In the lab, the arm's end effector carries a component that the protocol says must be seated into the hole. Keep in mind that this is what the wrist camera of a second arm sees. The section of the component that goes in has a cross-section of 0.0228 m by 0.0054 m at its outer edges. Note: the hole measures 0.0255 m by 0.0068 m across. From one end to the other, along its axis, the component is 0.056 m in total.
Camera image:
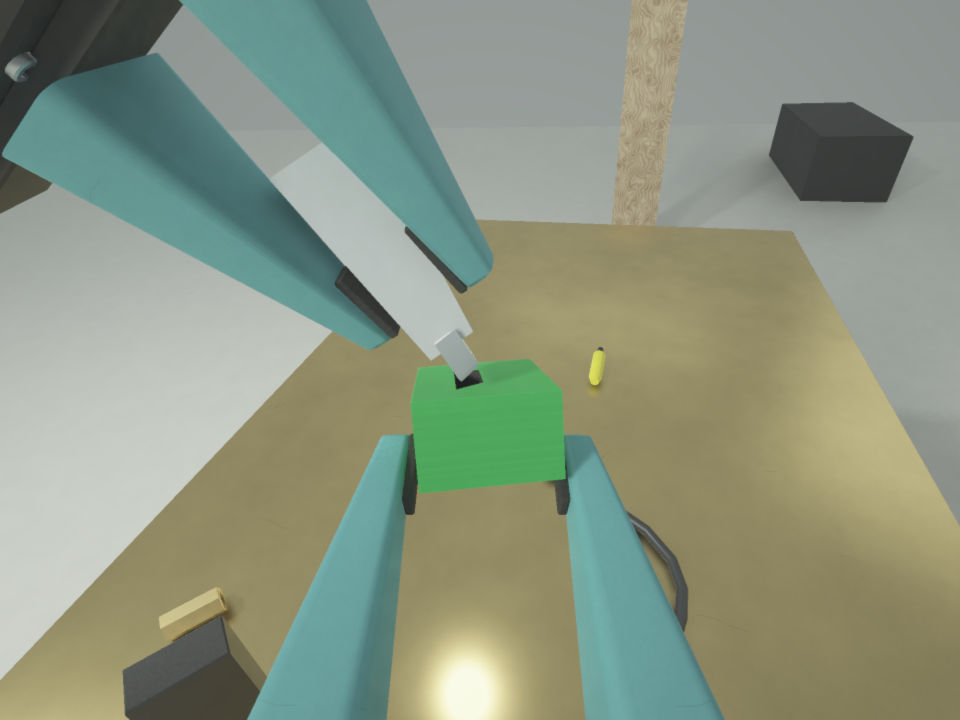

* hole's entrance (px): [467, 376]
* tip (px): [467, 366]
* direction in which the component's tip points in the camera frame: [0.55, 0.81, 0.19]
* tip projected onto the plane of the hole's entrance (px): [468, 381]
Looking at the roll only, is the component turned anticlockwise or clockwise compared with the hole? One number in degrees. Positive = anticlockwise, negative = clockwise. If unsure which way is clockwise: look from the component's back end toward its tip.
1
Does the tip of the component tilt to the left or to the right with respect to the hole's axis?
right
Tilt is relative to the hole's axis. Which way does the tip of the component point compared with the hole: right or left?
Right
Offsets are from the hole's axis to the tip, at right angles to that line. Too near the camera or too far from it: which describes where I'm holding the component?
Too near the camera.
